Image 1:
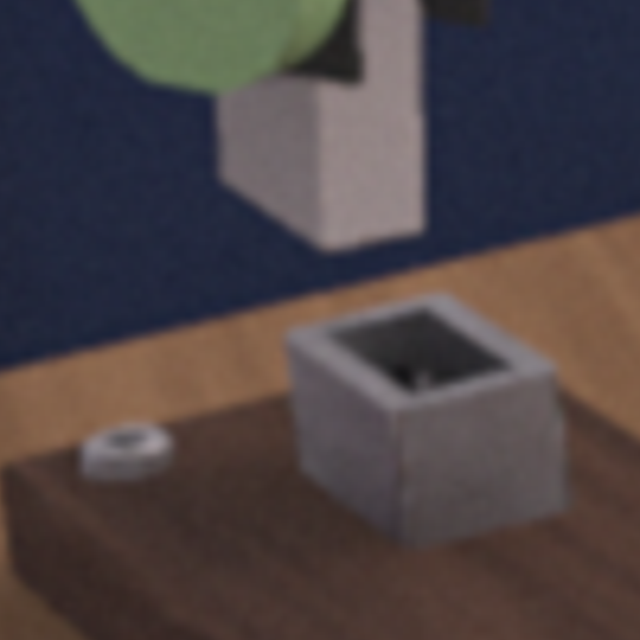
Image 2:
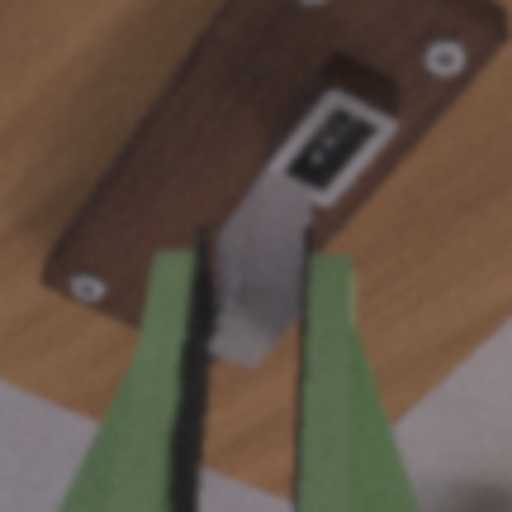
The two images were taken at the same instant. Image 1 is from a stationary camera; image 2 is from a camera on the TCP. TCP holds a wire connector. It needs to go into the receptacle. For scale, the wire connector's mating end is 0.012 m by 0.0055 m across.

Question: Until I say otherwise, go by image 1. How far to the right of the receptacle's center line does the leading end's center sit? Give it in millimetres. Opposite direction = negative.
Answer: -4
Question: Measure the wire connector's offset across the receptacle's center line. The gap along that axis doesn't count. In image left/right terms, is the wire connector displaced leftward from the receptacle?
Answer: Yes
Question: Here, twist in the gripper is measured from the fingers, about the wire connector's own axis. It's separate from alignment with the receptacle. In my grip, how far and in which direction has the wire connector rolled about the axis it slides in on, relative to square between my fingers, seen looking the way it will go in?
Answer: 29° clockwise
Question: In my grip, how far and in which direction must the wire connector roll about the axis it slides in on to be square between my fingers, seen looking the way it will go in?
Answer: 29° counterclockwise
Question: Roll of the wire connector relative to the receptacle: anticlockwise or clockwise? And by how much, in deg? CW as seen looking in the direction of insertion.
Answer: anticlockwise, 4°
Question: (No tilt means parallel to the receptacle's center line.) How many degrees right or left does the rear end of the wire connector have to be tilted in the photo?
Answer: 5° left.
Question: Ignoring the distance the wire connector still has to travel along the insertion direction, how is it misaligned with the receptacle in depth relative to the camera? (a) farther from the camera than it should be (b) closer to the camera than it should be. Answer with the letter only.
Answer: b
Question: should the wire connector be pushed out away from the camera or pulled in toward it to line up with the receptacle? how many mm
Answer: pushed out away from the camera, 5 mm
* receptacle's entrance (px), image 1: (418, 350)
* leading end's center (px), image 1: (321, 208)
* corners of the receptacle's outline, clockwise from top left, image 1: (321, 333), (426, 307), (517, 368), (410, 395)
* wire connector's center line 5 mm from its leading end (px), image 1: (318, 113)
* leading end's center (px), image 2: (265, 209)
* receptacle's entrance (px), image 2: (329, 150)
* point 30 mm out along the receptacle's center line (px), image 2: (313, 352)
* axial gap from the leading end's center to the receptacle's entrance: 10 mm
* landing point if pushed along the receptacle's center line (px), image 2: (273, 150)
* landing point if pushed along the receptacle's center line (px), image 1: (345, 394)
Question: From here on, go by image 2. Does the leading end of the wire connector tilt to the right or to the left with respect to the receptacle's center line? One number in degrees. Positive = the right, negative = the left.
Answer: -2
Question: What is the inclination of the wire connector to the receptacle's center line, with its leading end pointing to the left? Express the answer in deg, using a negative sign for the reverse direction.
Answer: 2
